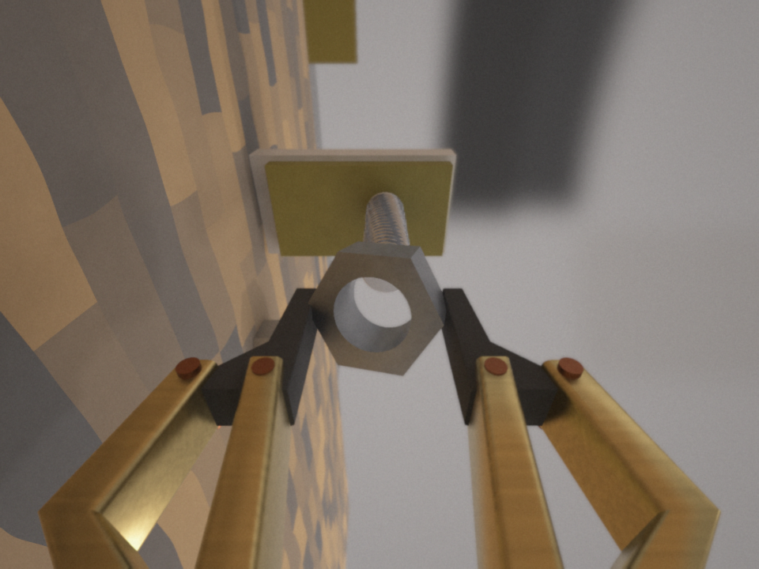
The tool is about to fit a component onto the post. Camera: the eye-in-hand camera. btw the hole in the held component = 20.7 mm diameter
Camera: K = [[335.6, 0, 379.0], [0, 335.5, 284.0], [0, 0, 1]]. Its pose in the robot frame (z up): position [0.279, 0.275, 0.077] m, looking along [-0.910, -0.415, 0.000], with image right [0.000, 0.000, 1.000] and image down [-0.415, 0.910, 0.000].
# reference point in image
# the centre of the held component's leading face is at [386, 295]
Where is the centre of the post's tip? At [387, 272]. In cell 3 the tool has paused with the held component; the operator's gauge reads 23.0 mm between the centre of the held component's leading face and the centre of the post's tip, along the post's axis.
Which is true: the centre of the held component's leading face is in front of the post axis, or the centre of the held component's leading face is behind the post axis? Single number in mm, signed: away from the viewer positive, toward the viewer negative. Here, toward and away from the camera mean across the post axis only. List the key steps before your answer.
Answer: Leading end at [386, 295], post at [387, 272]
Gap along the axis ≈ 23.0 mm
Pushed straight on, it lands at [385, 259]
Its miss has a component of 13.2 px toward the viewer
Scale that way ≈ 2.36 px/mm
Offset = 13.2 / 2.36 = 5.6 mm
So: -5.6

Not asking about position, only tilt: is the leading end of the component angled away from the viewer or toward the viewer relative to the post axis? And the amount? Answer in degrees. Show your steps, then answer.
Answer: Leading end at [386, 295]
10 mm back along its center line: [378, 306]
If it were straight, that would be at [386, 316]
The difference has a component of 8.2 px toward the viewer
At about 2.85 px/mm, that's 8.2 / 2.85 = 2.9 mm
Its rear end leans asin(2.9 / 10) = 17° that way, so its leading end points away from the viewer
So: 17° away

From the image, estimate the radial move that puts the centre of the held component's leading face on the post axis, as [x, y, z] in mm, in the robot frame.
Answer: [-4.7, 3.0, 0.8]

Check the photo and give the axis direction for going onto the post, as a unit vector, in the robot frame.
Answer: [-0.53, -0.84, 0.00]

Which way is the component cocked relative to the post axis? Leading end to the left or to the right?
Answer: right

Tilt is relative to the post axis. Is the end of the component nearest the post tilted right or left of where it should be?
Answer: right
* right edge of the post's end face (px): [411, 271]
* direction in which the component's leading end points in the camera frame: [0.25, -0.28, 0.93]
